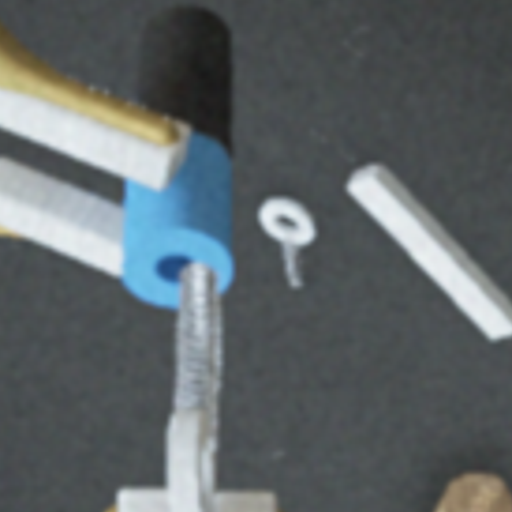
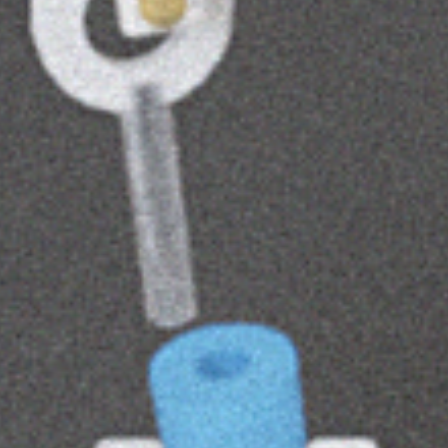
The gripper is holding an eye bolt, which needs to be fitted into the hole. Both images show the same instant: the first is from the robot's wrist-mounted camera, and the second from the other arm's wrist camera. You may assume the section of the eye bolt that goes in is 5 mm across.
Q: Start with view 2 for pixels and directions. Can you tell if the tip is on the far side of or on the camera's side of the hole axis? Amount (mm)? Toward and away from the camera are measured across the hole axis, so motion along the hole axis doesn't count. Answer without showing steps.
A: 3 mm to the far side
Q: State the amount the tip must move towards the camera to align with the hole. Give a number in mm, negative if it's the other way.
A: 3
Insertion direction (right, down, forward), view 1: [0.00, -0.81, 0.58]
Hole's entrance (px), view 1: (176, 269)
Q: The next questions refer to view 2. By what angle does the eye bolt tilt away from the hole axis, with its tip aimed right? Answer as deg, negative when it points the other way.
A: -2
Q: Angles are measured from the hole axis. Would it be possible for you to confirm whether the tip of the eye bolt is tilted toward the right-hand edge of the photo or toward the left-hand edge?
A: It is tilted toward the left-hand edge.
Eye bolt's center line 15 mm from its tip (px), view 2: (154, 181)
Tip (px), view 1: (199, 275)
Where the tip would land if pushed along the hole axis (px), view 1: (200, 247)
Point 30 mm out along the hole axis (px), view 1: (168, 455)
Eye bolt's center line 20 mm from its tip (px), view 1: (196, 403)
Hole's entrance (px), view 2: (222, 363)
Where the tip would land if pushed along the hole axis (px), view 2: (179, 354)
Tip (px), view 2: (172, 314)
